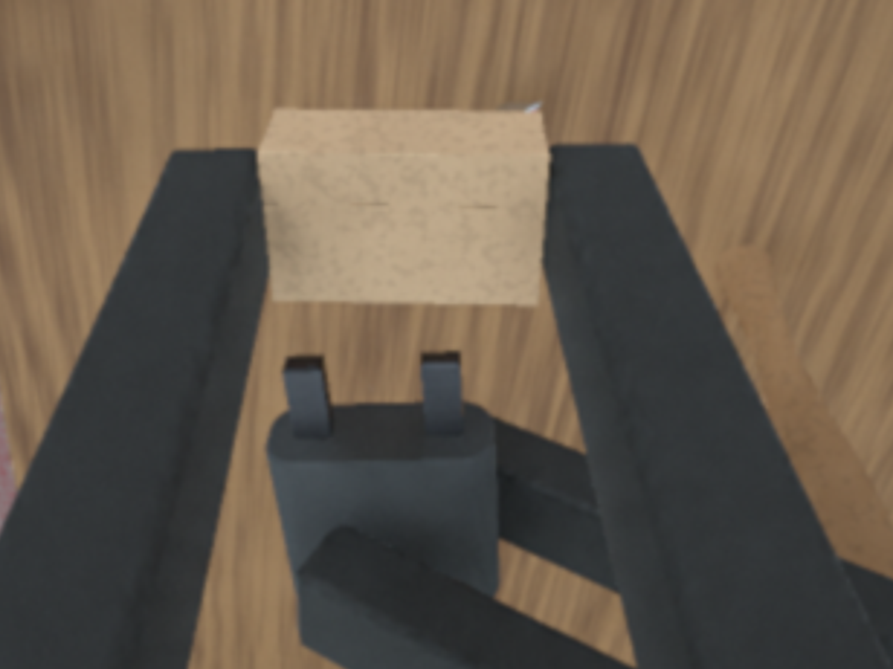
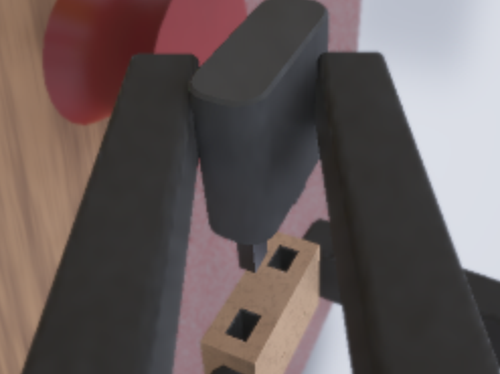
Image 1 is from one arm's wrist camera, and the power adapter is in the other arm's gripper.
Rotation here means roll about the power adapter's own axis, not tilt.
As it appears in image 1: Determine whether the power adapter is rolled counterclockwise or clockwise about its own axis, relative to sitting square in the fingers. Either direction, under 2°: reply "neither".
counterclockwise
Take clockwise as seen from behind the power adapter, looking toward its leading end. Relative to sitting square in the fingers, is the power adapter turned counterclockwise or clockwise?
clockwise
